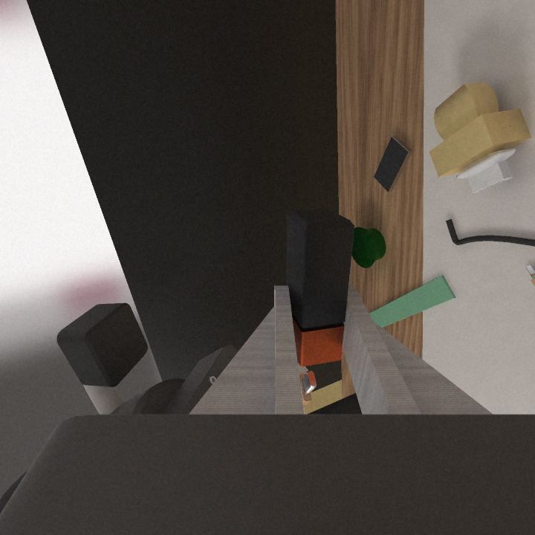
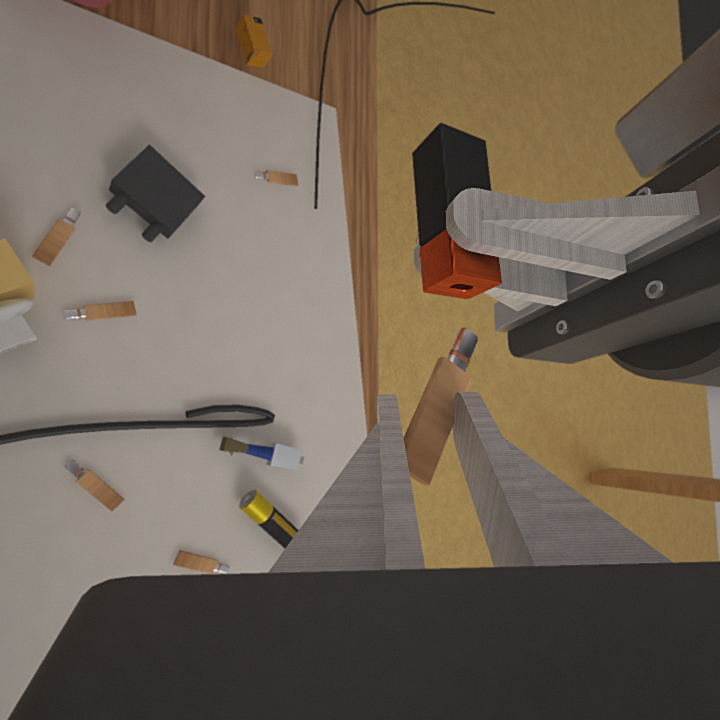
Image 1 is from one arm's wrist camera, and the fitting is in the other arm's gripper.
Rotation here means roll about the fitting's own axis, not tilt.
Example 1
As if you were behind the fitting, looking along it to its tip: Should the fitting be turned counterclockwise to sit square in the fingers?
Yes

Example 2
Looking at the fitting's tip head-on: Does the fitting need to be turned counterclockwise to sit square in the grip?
No

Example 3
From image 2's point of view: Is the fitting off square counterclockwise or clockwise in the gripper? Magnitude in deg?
Clockwise, 31 degrees

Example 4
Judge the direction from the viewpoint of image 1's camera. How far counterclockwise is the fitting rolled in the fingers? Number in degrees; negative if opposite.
31

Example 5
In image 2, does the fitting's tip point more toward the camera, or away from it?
Away
